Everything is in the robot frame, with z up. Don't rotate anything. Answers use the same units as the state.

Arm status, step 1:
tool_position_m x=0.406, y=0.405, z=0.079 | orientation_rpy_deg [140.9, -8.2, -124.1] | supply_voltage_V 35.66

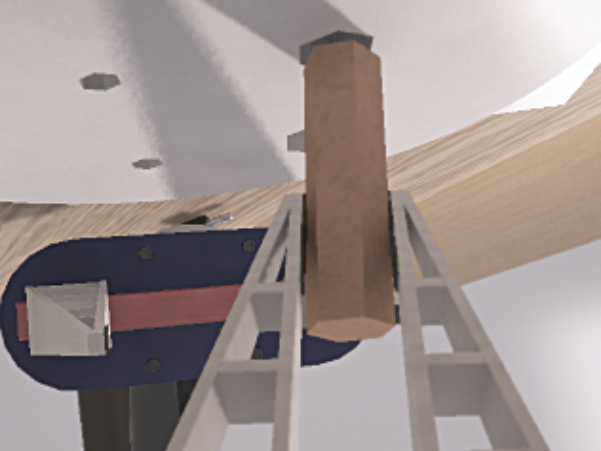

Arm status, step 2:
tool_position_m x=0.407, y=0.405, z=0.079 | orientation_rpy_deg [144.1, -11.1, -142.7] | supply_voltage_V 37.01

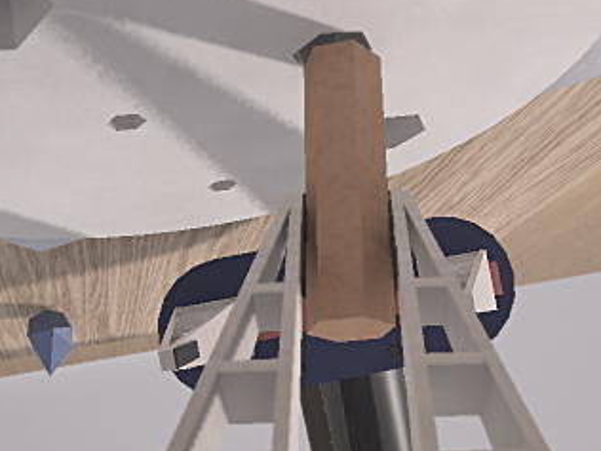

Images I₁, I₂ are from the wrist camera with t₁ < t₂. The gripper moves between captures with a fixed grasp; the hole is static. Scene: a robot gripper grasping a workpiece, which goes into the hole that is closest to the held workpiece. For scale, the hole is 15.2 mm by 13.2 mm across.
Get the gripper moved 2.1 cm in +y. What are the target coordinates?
x=0.407, y=0.426, z=0.079
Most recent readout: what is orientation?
[144.1, -11.1, -142.7]
